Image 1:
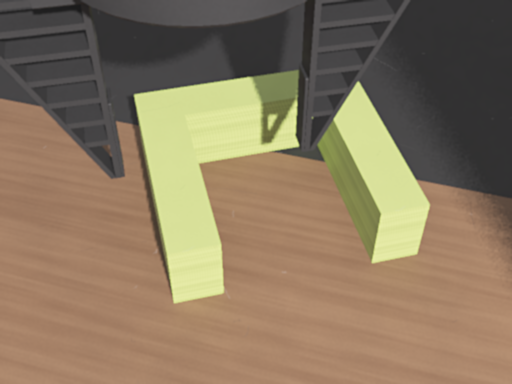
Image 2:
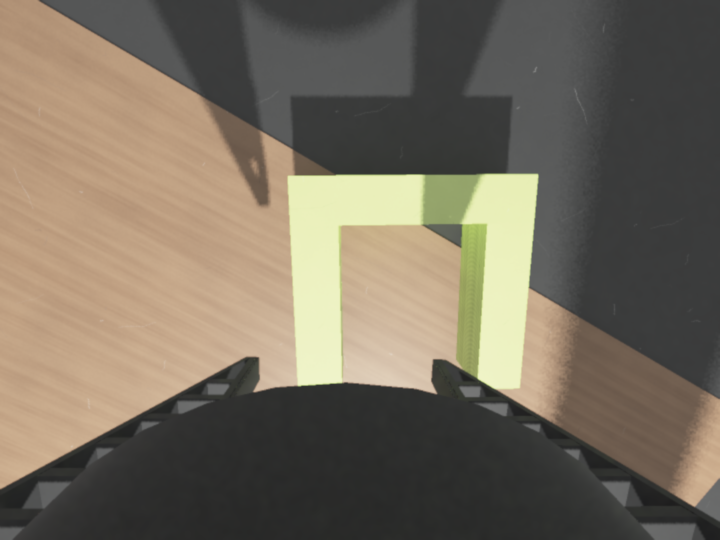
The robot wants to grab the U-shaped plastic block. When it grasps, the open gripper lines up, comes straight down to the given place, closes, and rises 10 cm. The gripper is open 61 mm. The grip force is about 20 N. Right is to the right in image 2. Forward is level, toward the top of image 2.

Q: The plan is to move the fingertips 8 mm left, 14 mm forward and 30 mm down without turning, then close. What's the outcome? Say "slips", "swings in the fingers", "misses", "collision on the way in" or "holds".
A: holds

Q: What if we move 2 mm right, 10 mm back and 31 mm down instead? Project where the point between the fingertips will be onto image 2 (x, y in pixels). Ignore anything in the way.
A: (350, 355)

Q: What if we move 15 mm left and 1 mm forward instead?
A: (304, 367)

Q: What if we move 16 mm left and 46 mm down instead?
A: (315, 324)
